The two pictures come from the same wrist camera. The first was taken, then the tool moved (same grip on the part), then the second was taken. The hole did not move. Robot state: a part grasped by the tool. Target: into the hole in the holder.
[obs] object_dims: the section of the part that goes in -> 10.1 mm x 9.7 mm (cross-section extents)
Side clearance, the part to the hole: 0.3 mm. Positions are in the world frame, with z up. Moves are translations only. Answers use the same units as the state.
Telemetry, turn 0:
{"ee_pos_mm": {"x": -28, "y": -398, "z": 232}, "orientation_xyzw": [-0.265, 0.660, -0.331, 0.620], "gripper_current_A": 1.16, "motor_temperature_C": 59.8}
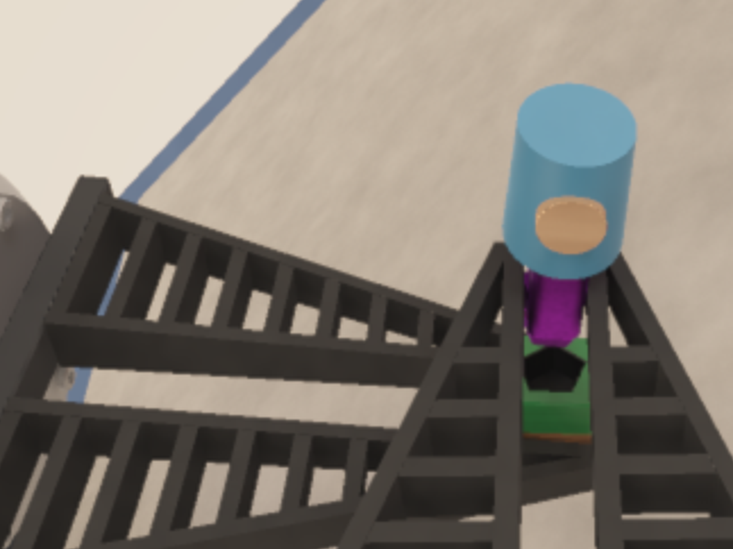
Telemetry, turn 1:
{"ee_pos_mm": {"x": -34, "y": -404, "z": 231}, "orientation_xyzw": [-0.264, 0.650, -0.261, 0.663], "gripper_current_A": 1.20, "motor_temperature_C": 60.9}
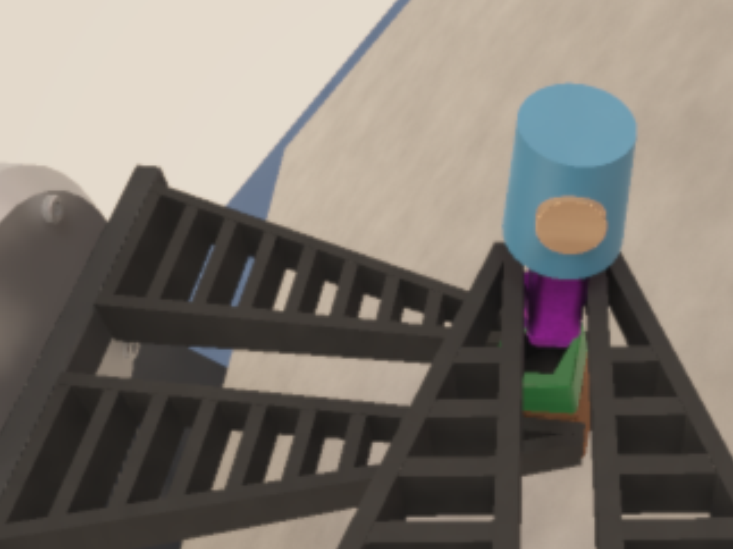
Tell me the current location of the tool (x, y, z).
{"x": -34, "y": -404, "z": 231}
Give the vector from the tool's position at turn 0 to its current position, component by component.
{"x": -6, "y": -6, "z": -1}
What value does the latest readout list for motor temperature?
60.9 C
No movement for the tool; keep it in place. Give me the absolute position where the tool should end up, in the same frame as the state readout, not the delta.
{"x": -34, "y": -404, "z": 231}
